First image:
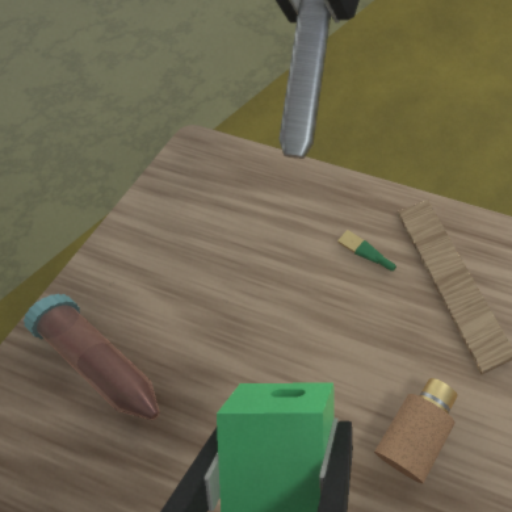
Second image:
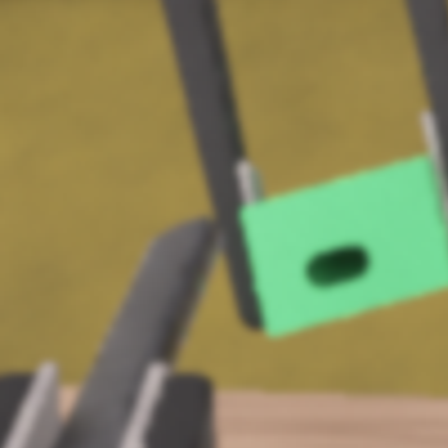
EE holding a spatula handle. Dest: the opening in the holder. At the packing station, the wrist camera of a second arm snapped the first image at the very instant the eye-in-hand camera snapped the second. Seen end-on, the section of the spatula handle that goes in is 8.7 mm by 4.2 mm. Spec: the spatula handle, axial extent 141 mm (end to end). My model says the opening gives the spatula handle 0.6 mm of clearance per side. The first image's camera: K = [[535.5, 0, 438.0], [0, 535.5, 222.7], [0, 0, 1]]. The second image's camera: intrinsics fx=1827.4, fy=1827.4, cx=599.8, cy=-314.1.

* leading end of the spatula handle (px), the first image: (294, 156)
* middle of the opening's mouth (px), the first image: (288, 393)
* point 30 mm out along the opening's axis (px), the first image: (285, 293)
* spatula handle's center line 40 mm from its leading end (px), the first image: (314, 17)
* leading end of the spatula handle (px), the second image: (192, 230)
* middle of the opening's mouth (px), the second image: (337, 266)
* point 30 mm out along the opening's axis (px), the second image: (311, 285)
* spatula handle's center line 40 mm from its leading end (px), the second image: (112, 415)
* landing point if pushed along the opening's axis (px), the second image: (281, 200)
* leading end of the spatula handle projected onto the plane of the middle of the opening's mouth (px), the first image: (300, 411)
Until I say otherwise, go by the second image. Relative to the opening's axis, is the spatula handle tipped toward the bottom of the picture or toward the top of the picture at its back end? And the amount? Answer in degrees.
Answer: down, 20 deg
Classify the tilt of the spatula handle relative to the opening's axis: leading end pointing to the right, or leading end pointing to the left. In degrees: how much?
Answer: left, 1 deg
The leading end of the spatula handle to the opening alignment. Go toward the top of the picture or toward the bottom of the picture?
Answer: down
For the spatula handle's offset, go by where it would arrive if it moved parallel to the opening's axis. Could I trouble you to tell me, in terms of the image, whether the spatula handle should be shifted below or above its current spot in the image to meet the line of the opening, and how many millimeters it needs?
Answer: Below, 9 mm
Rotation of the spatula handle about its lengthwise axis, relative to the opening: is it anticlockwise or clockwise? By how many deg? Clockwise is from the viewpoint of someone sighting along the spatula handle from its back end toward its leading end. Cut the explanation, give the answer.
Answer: anticlockwise, 5 deg
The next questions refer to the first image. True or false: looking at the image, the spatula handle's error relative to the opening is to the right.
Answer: True
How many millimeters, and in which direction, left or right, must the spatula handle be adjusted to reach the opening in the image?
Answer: 3 mm, left
